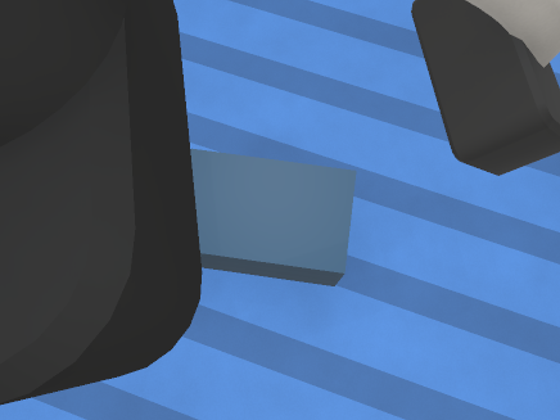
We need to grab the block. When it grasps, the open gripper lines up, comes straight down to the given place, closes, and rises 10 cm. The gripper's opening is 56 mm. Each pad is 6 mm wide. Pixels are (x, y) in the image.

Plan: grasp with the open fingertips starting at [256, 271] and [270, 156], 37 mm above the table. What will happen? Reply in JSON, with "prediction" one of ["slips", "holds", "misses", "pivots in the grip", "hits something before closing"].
{"prediction": "holds"}
